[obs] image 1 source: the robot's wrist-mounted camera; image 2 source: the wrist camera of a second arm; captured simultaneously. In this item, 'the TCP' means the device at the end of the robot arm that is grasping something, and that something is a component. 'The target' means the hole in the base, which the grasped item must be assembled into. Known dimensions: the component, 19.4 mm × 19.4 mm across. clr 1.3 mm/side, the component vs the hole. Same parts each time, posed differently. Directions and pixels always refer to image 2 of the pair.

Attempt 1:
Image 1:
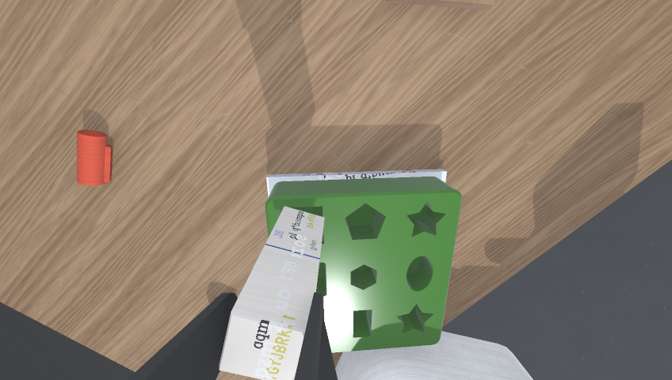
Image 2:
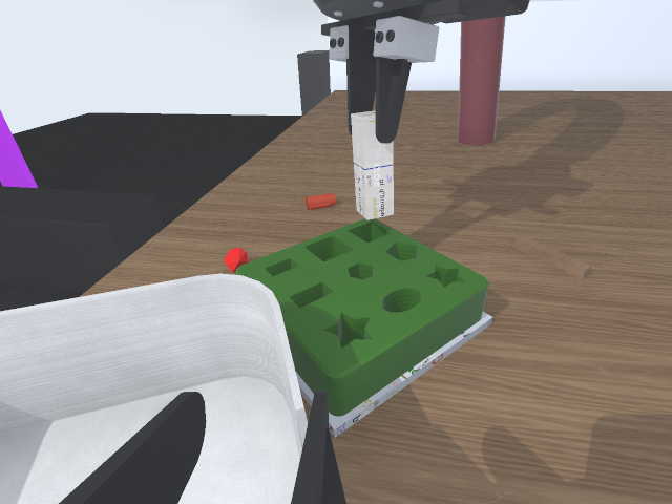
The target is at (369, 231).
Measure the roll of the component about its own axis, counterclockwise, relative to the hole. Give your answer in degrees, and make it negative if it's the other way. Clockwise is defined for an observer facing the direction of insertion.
-17.8
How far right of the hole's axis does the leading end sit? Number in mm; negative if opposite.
3.3
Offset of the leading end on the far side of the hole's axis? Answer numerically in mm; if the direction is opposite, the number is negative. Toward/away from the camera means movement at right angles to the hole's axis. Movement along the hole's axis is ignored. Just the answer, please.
3.7
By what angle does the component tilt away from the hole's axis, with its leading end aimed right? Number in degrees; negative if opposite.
3.2
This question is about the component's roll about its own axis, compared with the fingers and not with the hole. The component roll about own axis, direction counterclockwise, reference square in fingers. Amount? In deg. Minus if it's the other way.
-17.8
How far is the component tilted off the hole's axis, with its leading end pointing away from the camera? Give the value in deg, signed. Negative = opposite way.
-3.6
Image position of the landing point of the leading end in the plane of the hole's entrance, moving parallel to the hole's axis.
(374, 229)

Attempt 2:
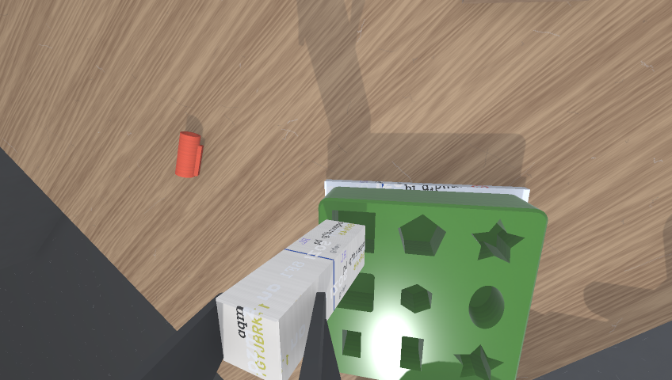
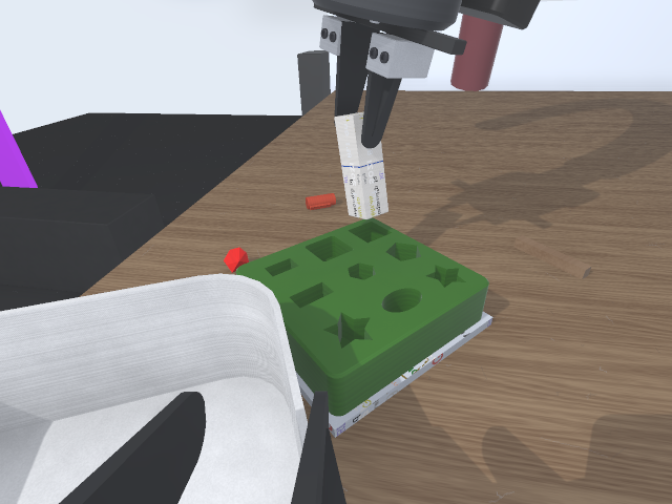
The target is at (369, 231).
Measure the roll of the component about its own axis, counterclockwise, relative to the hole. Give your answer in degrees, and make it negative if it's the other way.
0.0
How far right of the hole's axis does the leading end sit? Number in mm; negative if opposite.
-1.0
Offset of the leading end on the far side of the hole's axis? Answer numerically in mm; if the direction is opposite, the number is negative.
1.6
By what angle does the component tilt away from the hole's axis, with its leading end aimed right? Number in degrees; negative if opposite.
7.7
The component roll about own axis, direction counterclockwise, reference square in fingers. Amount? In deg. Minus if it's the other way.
-0.7
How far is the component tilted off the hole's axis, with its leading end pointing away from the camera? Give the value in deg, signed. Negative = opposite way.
-9.6
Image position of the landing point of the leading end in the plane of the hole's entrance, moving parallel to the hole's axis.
(368, 230)

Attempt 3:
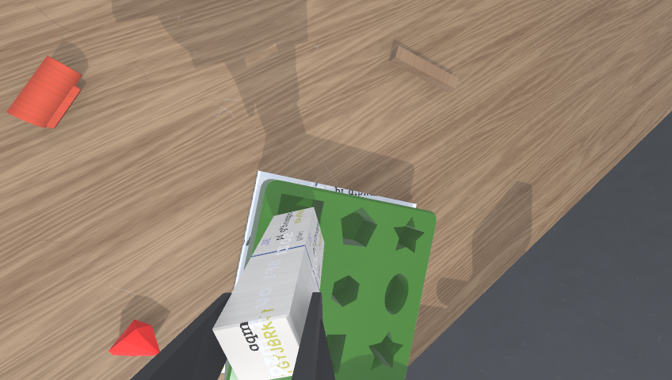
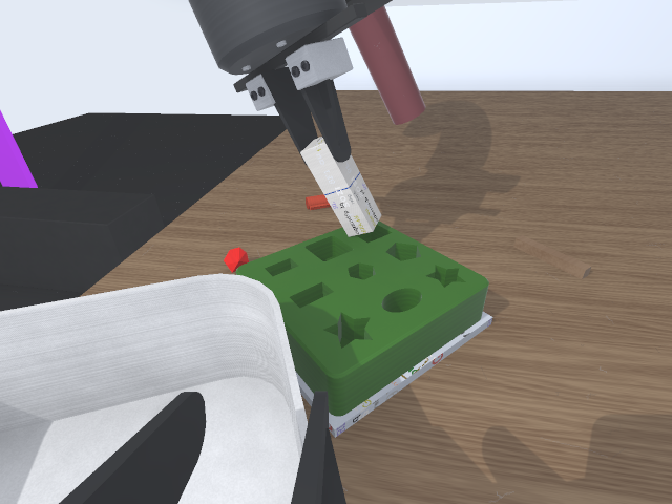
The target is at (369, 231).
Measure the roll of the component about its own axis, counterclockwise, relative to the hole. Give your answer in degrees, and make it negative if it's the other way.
28.9
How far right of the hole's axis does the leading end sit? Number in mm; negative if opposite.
-3.0
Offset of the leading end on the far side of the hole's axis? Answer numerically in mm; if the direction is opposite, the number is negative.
-2.5
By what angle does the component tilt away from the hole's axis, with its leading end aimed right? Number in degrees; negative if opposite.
26.0
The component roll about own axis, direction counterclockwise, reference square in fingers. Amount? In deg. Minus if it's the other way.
13.1
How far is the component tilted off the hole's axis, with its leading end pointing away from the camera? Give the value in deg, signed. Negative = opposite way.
-0.3
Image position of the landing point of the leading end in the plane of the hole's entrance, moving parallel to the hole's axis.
(365, 233)

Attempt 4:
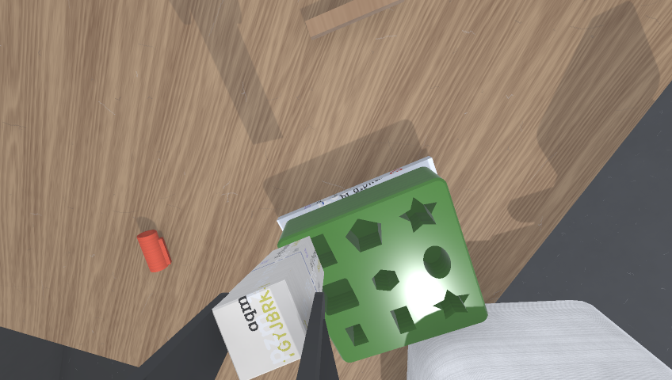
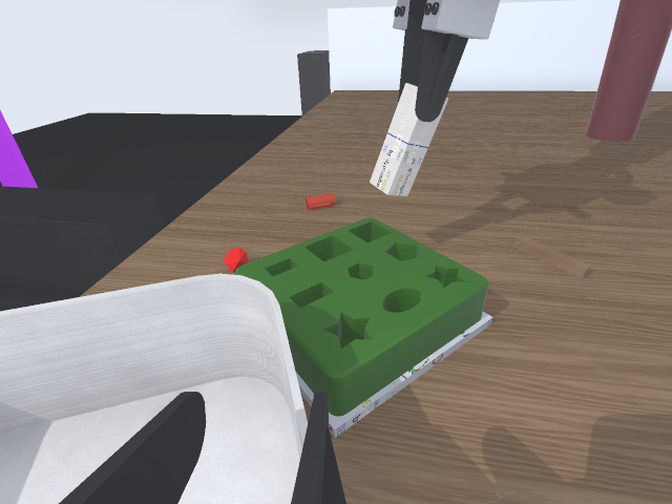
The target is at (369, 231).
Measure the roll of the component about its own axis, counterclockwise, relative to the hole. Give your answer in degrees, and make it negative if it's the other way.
-1.6
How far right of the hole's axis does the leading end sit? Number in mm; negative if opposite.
11.9
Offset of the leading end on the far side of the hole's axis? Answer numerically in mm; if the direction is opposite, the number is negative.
9.0
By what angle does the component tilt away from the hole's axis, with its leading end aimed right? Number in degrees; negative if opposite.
-18.7
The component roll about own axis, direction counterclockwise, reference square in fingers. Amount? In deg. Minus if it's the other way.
21.5
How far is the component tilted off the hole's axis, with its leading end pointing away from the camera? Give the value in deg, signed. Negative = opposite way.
-5.6
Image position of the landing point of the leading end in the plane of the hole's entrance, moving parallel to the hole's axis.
(386, 225)
